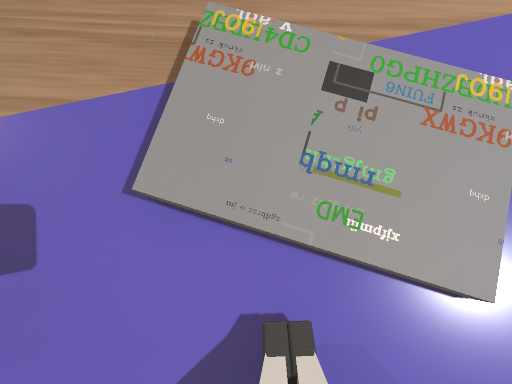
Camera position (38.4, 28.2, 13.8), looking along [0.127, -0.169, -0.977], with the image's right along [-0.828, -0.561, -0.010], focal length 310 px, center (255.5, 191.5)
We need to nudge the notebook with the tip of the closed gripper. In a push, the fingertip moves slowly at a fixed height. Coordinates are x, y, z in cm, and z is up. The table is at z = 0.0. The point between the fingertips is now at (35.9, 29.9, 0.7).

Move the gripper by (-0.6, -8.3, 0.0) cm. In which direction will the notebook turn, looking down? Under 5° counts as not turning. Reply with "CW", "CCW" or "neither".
CCW

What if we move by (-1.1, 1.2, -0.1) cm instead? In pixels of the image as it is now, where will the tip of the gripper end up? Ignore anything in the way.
(292, 377)
